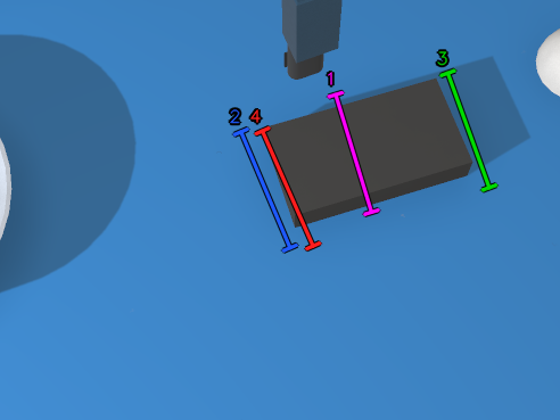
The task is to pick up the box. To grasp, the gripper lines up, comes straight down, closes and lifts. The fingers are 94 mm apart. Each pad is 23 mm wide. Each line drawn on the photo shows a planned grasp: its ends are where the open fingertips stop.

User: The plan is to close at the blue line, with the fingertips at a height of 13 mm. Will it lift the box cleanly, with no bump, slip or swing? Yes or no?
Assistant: No
